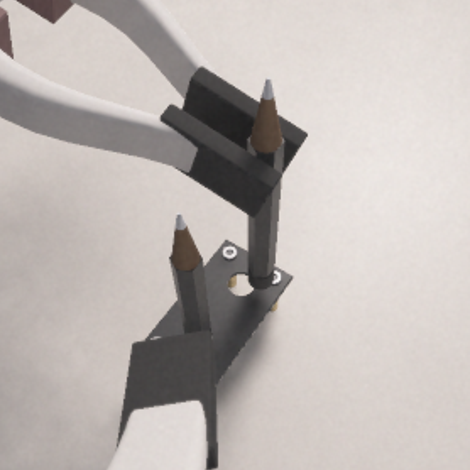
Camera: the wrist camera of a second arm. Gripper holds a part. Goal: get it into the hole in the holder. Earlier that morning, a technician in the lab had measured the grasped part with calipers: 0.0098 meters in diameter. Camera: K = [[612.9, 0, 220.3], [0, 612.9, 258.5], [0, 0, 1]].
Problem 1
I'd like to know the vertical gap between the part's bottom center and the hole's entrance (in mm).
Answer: 6

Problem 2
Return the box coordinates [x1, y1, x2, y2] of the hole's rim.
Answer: [227, 271, 254, 295]

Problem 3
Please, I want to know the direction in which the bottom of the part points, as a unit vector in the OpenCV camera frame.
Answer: [0.04, 0.50, 0.87]

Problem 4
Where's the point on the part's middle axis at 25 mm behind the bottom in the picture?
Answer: [262, 244]

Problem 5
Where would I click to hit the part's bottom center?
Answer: [260, 279]

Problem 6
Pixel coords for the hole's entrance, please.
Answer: [241, 283]

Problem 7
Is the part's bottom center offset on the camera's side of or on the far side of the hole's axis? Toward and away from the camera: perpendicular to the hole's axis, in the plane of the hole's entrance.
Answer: camera's side

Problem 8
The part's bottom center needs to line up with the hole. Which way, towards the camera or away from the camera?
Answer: away

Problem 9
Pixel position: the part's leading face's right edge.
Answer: [271, 279]

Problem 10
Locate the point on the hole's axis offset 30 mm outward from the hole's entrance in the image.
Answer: [240, 239]

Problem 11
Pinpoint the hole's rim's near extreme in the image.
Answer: [240, 295]

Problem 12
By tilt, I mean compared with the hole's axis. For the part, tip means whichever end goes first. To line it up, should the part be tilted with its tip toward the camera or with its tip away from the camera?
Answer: Tilt it 2° with its tip toward the camera.

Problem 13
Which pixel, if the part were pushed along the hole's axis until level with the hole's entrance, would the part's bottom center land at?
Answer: [260, 287]
